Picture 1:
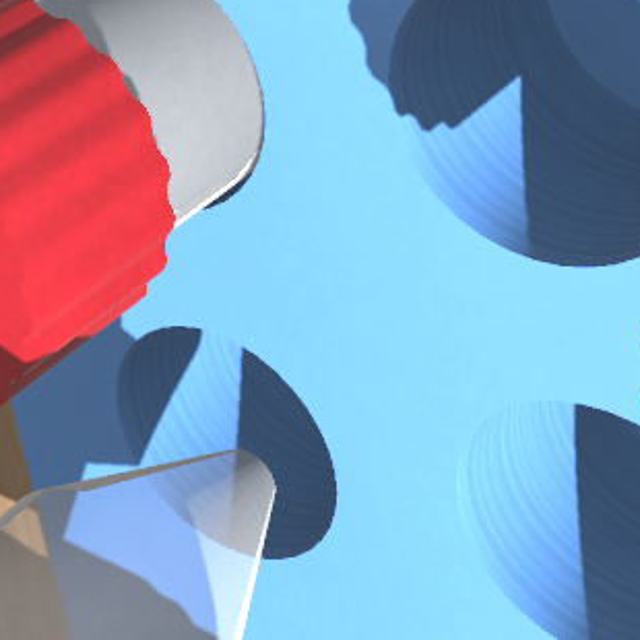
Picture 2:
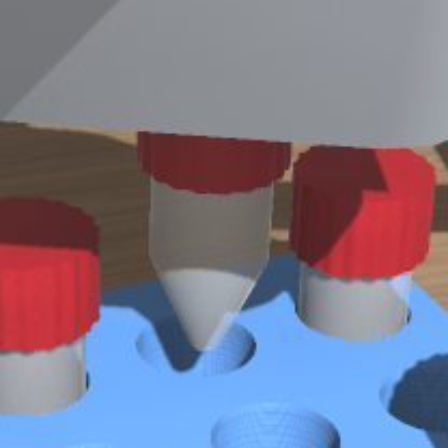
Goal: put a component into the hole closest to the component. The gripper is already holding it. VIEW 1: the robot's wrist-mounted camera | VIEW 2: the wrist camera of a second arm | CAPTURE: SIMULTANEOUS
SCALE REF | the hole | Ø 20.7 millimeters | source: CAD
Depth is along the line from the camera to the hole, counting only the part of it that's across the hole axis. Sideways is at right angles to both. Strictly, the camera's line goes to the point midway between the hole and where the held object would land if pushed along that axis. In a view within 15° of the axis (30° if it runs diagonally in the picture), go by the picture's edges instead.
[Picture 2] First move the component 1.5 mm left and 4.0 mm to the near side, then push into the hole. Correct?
Not yet. That move goes the wrong way. Shift the component 1.5 mm left and 4.0 mm to the far side. Then guide it straight in.
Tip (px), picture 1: (247, 477)
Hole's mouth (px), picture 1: (221, 443)
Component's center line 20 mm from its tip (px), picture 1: (90, 630)
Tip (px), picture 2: (204, 343)
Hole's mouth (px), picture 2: (196, 344)
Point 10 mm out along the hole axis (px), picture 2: (197, 293)
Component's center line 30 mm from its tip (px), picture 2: (212, 186)
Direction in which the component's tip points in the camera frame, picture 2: [-0.05, 0.83, 0.56]
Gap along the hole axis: 2.7 mm
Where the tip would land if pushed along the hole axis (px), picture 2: (204, 356)
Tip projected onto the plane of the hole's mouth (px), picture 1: (266, 459)
